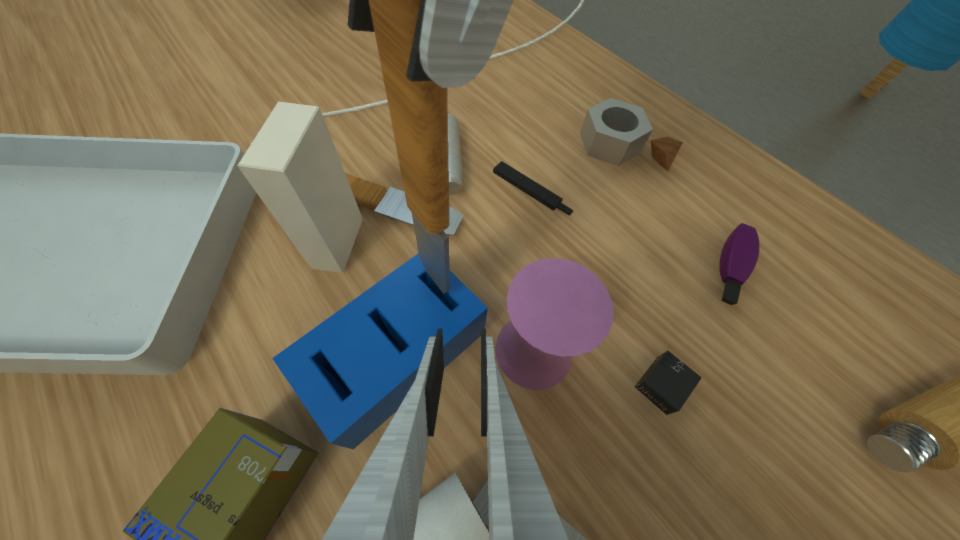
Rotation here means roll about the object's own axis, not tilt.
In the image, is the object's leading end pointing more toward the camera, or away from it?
away

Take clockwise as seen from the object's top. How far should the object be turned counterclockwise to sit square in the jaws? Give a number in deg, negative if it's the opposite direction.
4

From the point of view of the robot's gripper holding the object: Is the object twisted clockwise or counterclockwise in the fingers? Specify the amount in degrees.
4° clockwise

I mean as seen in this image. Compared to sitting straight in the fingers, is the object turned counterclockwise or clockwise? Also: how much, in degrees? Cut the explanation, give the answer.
4° clockwise
